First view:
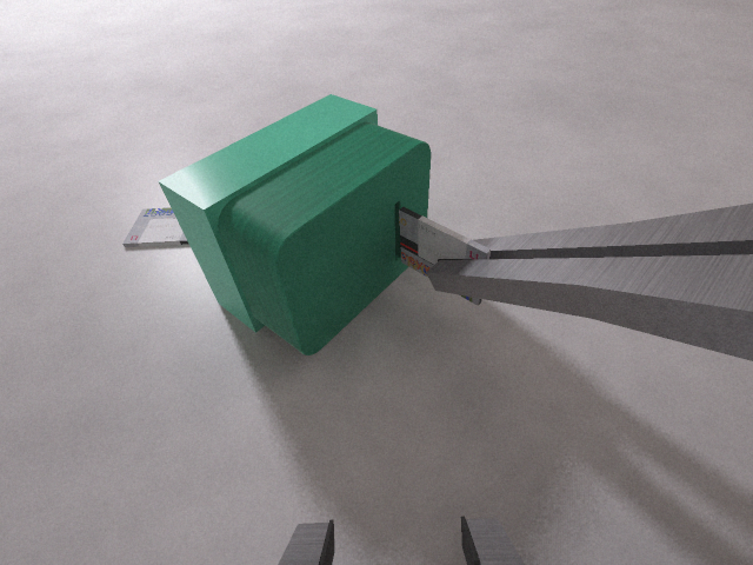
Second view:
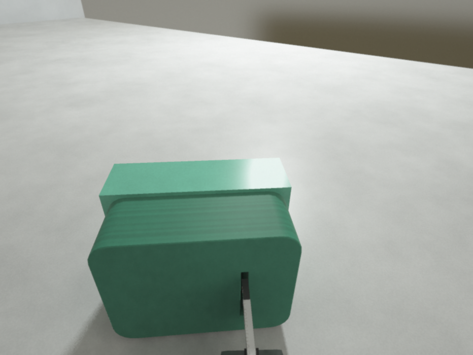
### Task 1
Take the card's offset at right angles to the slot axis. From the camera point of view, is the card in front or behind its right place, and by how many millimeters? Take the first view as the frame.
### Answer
Behind, 1.3 mm
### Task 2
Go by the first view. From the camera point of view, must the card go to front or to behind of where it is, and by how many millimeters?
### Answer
To front, 1.3 mm
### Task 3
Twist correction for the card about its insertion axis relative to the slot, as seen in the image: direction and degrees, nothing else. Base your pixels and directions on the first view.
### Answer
clockwise 3°
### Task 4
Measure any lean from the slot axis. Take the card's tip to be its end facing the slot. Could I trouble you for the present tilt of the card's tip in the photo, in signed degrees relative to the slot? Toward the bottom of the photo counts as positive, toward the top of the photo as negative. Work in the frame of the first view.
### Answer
-2°
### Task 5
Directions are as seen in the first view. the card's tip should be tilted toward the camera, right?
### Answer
yes
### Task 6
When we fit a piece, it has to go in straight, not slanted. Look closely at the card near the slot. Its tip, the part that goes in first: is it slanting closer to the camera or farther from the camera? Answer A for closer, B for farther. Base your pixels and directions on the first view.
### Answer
B
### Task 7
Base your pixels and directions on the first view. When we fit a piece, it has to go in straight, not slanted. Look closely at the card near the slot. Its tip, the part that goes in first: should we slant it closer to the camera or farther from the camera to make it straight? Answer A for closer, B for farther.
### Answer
A
